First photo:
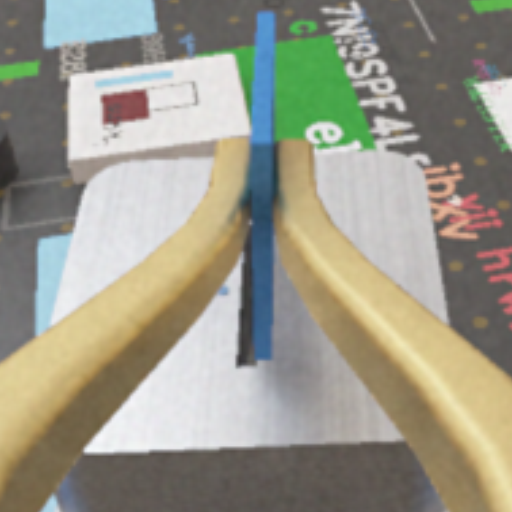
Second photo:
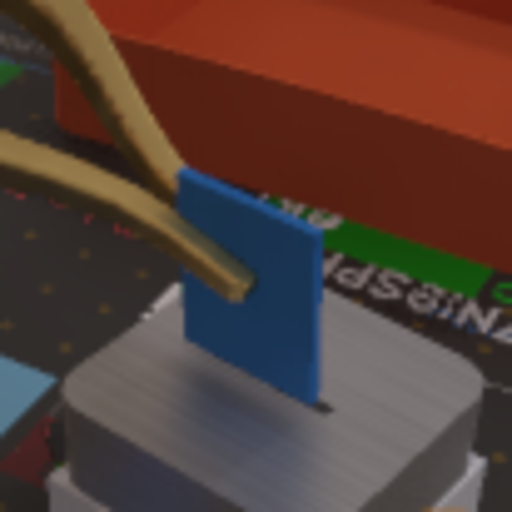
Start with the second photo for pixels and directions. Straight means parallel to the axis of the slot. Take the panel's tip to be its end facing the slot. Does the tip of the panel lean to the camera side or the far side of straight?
It leans to the far side, by 3°.
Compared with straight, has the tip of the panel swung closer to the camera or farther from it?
farther
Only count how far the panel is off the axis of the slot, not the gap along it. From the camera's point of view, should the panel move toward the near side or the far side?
Toward the far side.
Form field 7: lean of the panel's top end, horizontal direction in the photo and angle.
Left, 3°
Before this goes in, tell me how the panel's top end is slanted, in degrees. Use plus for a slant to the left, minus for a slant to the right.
+3°
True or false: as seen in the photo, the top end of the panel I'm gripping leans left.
True
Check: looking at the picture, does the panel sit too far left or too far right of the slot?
Too far left
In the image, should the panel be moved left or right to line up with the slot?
Right
